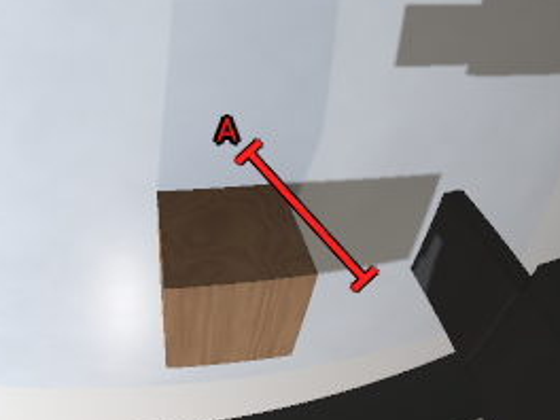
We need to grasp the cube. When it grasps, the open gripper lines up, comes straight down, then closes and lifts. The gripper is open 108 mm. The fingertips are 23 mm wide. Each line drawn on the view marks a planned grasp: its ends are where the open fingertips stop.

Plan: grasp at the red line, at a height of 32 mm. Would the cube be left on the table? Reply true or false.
true
